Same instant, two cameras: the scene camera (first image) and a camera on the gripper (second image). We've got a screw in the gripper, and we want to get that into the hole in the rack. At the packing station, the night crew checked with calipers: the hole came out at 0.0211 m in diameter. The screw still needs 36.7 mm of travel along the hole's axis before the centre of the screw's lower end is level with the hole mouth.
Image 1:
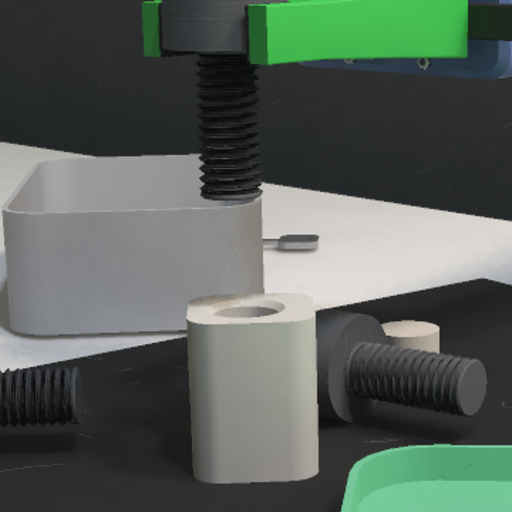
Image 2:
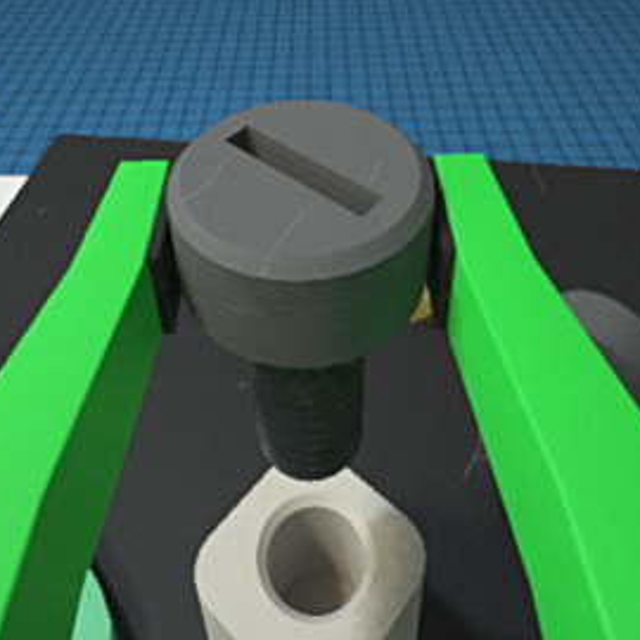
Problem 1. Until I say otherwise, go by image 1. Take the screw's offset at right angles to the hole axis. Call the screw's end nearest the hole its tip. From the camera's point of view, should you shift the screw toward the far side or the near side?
The far side

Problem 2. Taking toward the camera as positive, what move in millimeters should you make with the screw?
-3.0 mm

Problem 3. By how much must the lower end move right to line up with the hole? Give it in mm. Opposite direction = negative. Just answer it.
3.2

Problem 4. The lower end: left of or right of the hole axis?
Left
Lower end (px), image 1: [231, 195]
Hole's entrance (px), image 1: [245, 308]
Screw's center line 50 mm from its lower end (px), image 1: [225, 31]
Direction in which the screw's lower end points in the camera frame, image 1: [0.02, 0.97, 0.26]
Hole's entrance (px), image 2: [315, 553]
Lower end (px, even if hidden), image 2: [310, 432]
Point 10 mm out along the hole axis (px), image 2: [314, 529]
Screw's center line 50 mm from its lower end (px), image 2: [302, 240]
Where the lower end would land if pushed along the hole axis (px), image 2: [314, 531]
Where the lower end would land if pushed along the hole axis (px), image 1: [235, 310]
